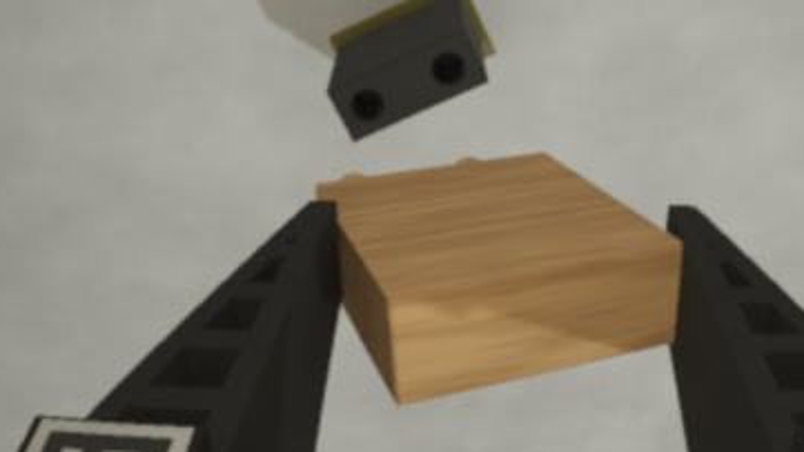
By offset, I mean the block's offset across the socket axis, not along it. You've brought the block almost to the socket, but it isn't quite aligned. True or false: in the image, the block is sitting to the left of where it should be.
False
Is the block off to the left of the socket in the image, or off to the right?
It's off to the right.
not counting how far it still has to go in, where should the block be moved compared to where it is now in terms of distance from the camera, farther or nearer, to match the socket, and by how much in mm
farther, 2 mm
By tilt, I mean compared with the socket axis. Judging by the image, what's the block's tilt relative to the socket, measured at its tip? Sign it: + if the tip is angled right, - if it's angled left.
-16°
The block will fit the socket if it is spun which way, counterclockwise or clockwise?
counterclockwise
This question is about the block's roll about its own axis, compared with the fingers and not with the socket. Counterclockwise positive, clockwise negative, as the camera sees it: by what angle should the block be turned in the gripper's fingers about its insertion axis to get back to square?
-2°
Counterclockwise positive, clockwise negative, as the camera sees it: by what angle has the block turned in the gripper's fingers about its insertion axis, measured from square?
2°
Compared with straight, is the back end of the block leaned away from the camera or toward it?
Toward the camera
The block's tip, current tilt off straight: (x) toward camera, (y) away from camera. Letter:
y
